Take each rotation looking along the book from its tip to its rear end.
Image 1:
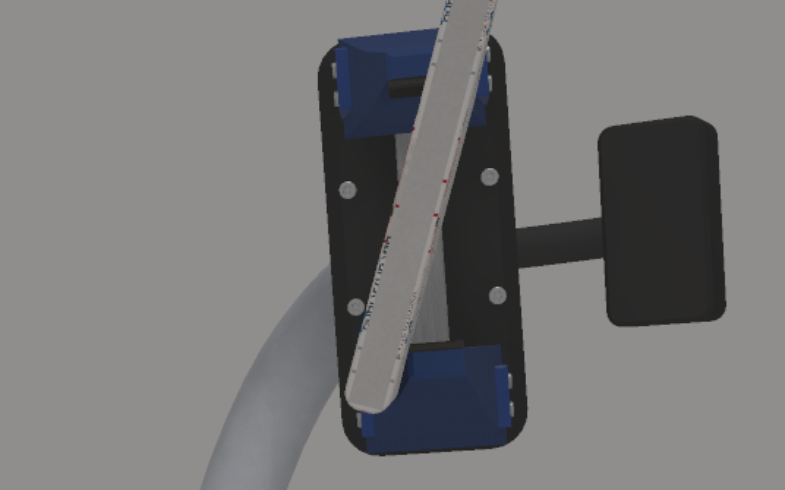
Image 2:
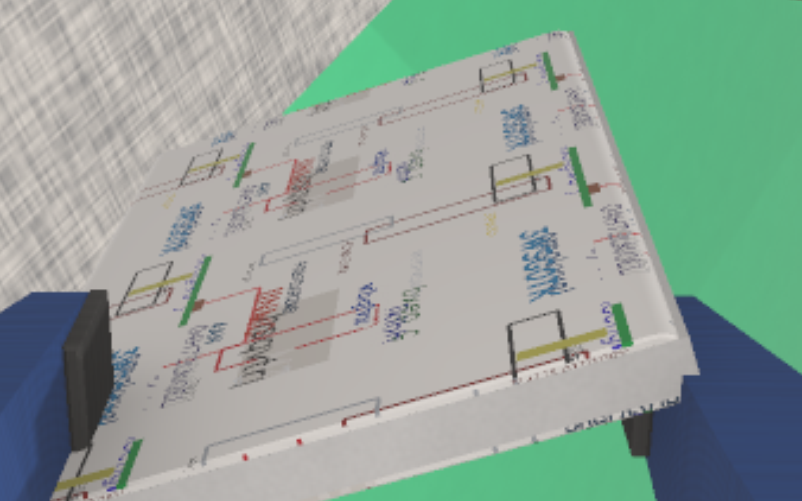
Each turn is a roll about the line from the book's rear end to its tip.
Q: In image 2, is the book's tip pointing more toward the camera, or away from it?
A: Away
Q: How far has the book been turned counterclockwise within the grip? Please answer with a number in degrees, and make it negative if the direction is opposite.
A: -18
